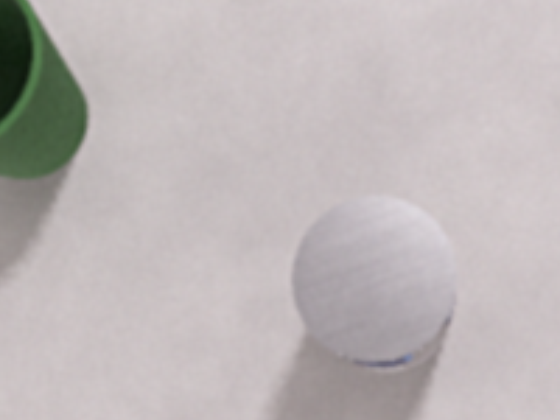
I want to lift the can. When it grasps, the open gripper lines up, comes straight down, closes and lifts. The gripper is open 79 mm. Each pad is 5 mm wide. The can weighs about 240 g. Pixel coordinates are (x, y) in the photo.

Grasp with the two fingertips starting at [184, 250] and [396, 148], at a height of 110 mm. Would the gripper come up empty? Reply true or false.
true
